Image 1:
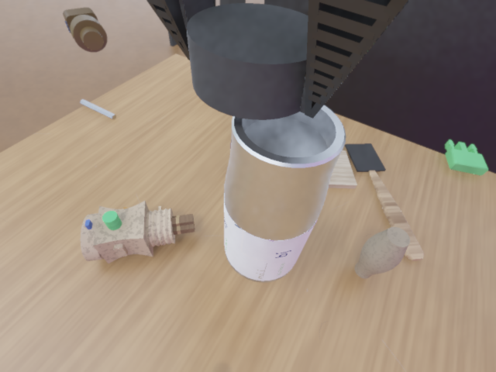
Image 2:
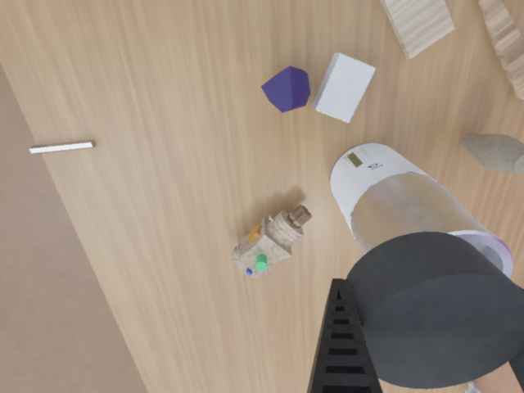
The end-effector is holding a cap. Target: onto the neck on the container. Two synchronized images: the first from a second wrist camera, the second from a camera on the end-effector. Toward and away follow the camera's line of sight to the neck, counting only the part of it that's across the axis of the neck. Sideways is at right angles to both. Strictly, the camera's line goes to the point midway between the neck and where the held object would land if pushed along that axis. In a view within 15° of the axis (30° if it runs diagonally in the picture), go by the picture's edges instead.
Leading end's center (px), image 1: (254, 82)
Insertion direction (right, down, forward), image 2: [0.02, -0.44, 0.90]
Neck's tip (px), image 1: (289, 123)
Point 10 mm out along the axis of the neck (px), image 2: (466, 298)
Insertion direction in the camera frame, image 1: [-0.06, 0.62, 0.78]
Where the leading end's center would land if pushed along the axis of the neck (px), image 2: (401, 273)
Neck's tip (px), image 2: (451, 281)
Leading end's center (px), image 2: (411, 289)
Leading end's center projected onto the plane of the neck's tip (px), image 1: (252, 100)
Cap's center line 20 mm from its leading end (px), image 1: (258, 35)
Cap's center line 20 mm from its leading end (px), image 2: (438, 332)

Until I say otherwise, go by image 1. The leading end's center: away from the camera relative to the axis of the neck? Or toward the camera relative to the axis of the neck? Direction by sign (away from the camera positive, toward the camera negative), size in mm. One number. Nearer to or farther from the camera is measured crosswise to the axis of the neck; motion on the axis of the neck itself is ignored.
14
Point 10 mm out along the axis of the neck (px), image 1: (293, 104)

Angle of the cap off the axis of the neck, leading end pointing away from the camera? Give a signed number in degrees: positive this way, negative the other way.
0
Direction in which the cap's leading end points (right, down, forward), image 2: [0.02, -0.44, 0.90]

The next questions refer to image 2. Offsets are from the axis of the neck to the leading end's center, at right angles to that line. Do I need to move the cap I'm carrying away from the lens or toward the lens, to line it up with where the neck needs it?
I need to move it away from the lens.

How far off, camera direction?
18 mm too close to the camera.
